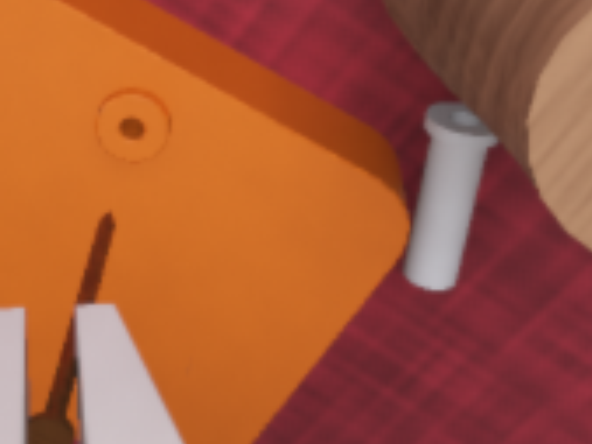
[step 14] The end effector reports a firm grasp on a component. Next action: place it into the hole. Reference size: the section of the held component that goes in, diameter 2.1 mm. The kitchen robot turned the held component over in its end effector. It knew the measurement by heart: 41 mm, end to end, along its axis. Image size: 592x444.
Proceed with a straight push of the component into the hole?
Yes. It's lined up and straight, so guide it straight in.
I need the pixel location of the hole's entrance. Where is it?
[131, 130]
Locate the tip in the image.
[110, 211]
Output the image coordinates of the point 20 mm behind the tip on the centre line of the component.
[84, 305]
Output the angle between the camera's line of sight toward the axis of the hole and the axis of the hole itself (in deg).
27°
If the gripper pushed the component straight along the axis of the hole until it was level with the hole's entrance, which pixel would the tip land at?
[133, 128]
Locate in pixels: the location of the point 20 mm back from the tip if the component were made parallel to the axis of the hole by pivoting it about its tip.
[84, 305]
